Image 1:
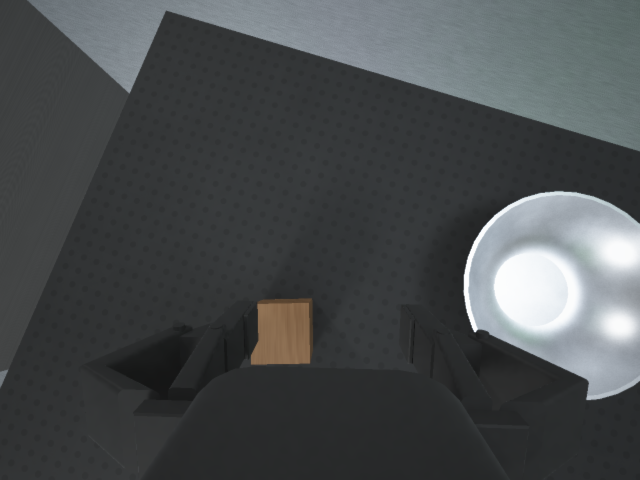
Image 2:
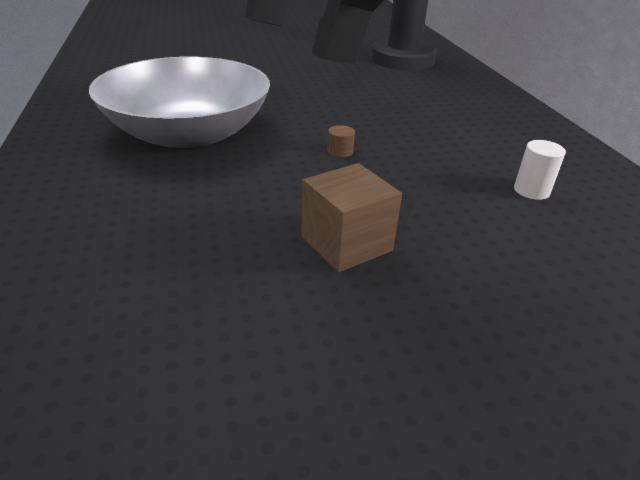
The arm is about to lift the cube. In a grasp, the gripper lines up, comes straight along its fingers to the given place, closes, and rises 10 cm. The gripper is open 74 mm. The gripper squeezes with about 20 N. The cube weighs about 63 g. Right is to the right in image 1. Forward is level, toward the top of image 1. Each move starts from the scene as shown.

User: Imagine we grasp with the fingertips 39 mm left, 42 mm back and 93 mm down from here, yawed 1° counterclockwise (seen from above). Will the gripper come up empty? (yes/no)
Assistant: no

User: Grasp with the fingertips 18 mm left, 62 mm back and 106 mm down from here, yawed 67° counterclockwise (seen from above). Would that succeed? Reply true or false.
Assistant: false

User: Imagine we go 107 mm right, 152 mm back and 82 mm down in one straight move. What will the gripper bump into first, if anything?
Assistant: Nothing

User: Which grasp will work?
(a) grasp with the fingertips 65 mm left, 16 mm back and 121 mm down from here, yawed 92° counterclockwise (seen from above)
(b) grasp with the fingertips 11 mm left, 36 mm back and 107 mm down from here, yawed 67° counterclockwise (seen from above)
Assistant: (a)

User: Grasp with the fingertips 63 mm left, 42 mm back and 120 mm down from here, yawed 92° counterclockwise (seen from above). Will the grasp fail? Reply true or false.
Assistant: true

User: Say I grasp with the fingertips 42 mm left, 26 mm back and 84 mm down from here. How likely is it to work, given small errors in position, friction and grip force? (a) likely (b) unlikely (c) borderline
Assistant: c

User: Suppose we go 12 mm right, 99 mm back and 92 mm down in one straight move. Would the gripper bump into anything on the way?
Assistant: No.

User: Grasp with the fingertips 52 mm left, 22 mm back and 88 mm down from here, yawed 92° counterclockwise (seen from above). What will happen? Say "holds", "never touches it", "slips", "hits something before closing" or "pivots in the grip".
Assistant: holds

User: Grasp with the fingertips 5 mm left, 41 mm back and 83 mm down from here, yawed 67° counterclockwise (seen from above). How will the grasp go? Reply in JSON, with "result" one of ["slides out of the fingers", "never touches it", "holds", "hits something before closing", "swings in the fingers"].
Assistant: {"result": "never touches it"}

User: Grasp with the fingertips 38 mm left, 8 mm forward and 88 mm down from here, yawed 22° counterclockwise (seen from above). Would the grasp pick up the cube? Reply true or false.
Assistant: false

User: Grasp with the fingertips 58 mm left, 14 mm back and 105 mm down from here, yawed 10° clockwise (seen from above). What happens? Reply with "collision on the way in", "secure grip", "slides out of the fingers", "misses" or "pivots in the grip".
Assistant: collision on the way in

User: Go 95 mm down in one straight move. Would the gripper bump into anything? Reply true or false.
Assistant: true

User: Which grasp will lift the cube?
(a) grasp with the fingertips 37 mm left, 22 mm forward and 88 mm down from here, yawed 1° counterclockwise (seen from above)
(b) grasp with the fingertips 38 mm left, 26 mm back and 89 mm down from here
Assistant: (b)
